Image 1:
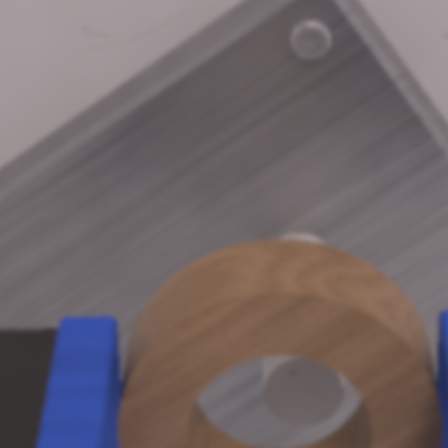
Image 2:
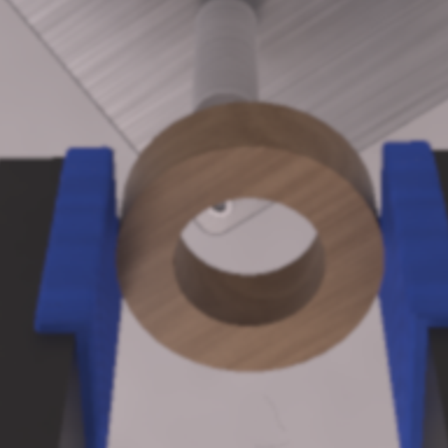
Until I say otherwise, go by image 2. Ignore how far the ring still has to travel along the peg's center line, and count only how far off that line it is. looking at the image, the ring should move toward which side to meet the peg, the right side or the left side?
the left side
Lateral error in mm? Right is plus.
2.8 mm
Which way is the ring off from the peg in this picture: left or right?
right
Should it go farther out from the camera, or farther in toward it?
Farther in toward the camera, 7.5 mm.
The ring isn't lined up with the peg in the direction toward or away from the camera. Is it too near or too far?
Too far
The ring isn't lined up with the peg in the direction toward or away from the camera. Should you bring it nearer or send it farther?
Nearer
